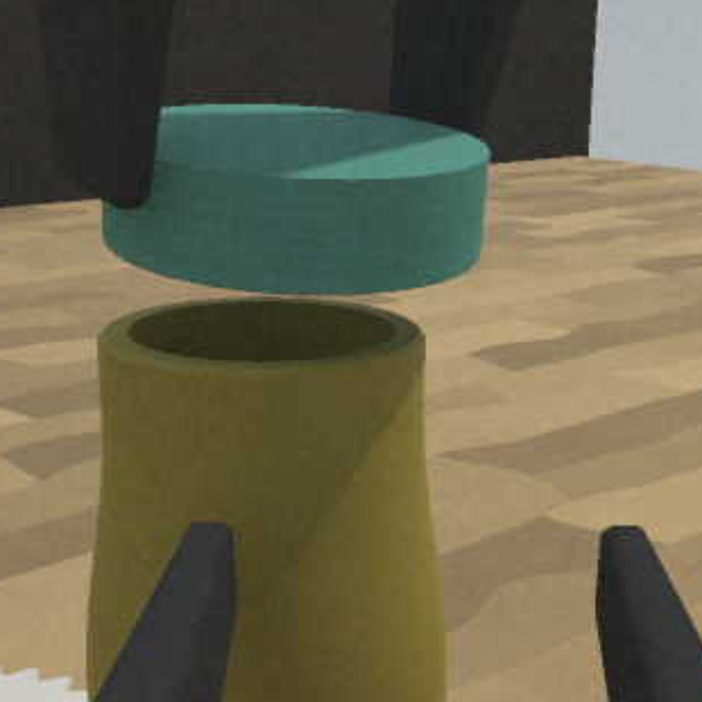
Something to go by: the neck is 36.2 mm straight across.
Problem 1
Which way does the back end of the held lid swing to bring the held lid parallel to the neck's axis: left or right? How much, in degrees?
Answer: Left, 2 degrees
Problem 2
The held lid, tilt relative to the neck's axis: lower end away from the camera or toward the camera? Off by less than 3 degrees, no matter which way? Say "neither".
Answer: Away
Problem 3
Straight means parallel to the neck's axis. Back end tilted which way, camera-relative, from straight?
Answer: Toward the camera.
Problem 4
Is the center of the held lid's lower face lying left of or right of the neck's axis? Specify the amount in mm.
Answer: Right, 3.5 mm
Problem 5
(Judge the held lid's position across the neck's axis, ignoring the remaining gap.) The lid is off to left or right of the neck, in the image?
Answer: Right
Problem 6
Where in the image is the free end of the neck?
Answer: (263, 328)
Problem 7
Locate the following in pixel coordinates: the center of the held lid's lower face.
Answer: (293, 241)
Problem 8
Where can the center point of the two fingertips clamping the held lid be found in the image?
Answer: (279, 175)
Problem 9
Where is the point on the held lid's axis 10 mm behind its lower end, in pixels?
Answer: (296, 149)
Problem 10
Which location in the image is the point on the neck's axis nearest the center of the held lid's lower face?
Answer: (261, 241)
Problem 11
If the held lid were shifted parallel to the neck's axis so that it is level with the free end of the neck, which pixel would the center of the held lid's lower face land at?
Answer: (294, 328)
